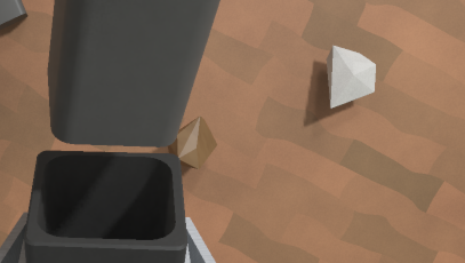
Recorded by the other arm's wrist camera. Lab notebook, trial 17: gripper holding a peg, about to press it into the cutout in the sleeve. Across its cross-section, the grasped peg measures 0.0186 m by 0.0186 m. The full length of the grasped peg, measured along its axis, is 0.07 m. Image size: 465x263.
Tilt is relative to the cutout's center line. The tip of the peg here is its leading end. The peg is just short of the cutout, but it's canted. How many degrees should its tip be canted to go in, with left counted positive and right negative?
-7°

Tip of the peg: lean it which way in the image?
Right

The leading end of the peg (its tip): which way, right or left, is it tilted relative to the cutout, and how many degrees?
Left, 7°

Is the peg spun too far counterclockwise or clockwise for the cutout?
Counterclockwise

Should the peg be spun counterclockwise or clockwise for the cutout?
Clockwise

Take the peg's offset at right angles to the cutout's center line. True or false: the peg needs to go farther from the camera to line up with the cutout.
False

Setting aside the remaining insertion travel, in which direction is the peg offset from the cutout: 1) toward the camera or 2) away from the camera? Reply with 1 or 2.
2

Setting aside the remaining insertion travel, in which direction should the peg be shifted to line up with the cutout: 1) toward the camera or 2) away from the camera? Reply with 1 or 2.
1

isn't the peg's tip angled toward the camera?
no

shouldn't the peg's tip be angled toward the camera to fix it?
yes

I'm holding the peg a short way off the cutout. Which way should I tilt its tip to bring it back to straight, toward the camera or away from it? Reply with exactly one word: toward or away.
toward
